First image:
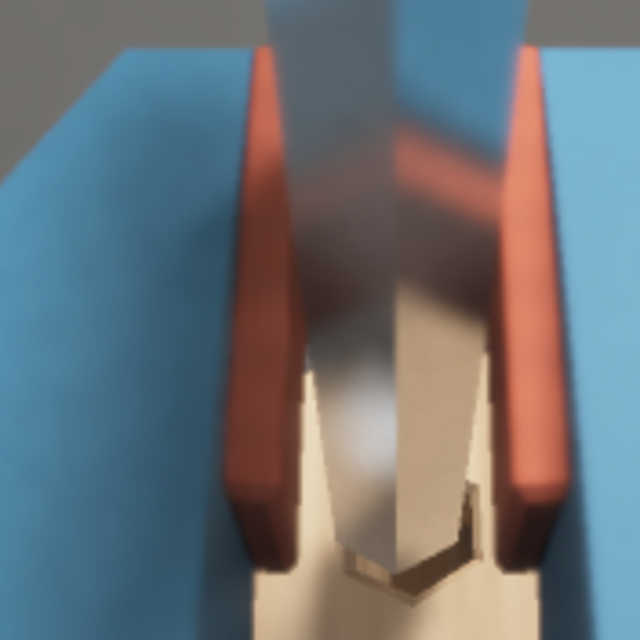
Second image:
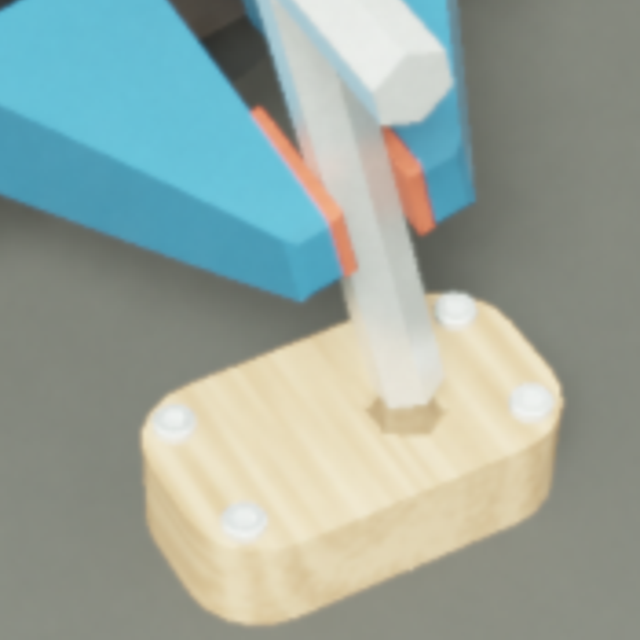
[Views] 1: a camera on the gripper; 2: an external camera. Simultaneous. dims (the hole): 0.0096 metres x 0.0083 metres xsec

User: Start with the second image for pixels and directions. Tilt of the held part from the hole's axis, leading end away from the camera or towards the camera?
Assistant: away
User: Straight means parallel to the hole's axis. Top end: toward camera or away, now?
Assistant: toward
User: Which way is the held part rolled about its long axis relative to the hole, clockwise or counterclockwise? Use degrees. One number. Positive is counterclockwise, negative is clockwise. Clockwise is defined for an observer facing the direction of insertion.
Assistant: -1
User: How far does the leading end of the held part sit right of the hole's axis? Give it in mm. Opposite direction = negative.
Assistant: 0.1
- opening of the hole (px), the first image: x=411, y=529
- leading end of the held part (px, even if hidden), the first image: x=396, y=512
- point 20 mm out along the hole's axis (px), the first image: x=332, y=423
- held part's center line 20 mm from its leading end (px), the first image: x=396, y=394
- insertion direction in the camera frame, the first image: [0.23, 0.64, 0.73]
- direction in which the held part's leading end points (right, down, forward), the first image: [0.00, 0.66, 0.75]
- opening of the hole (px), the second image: x=406, y=405
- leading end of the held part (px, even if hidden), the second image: x=408, y=382
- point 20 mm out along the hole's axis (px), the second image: x=413, y=289
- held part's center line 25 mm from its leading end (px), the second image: x=372, y=252
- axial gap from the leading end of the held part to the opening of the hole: 4.1 mm
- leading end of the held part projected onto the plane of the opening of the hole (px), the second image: x=407, y=405
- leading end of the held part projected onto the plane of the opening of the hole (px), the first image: x=410, y=530
